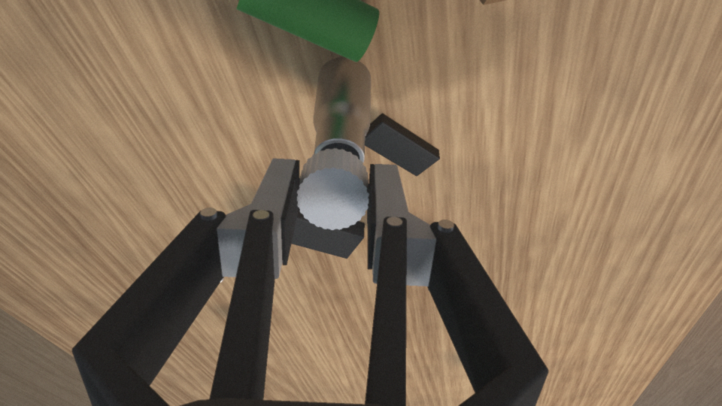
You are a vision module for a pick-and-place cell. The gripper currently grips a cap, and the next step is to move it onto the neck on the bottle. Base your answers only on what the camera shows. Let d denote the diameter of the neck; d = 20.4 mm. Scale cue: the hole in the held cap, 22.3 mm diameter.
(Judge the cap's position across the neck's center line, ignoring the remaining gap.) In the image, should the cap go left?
No
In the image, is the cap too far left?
Yes
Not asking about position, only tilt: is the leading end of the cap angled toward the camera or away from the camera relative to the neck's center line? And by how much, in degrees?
away, 19 degrees
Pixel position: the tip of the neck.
(339, 157)
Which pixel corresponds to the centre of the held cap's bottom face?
(334, 179)
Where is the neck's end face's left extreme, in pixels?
(314, 156)
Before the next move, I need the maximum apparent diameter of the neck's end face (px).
49 px
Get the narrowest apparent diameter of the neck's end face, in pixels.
34 px
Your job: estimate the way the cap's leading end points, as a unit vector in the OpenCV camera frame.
[-0.01, -0.52, 0.85]
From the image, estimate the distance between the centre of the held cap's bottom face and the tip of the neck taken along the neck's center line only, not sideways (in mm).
12 mm
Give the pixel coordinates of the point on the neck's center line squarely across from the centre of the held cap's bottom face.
(337, 180)
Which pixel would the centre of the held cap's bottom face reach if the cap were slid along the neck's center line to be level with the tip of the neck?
(336, 156)
